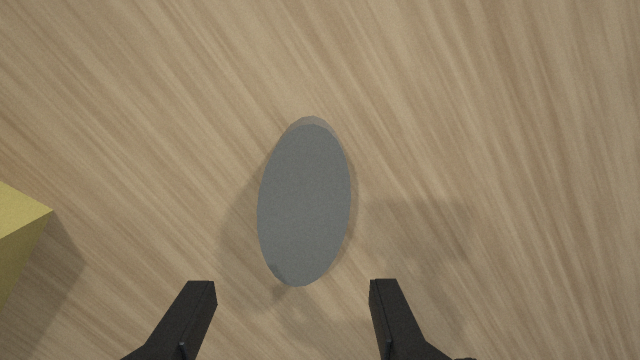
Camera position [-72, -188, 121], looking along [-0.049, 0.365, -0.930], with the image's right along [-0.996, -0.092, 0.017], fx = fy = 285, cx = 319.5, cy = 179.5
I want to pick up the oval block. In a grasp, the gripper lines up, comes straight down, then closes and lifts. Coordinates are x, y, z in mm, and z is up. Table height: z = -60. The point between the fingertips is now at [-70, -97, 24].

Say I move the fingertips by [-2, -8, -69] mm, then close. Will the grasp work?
Yes
